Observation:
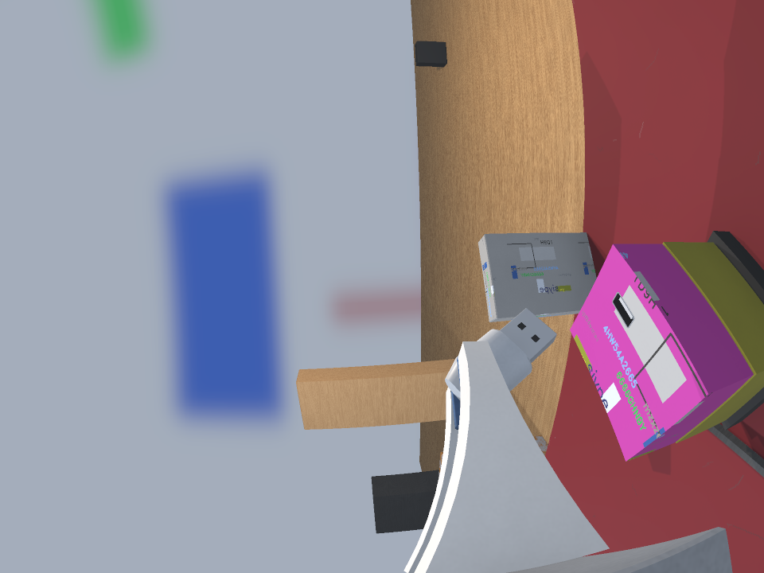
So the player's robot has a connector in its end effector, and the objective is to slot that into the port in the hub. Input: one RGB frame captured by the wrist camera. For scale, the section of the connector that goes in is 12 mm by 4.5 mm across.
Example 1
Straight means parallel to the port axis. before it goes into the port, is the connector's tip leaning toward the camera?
no

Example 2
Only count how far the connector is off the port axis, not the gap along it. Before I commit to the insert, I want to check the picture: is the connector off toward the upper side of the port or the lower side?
It's off toward the lower side in the picture.

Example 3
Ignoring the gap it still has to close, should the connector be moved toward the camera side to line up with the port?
No

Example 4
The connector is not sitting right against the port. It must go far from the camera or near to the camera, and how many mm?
Far from the camera, by 11.4 mm.

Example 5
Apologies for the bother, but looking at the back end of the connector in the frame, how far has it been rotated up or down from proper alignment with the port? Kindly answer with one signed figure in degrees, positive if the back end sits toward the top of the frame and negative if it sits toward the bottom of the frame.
-31°

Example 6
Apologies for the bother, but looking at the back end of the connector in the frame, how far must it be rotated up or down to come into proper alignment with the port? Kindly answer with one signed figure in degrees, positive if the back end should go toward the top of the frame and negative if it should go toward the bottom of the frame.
+31°
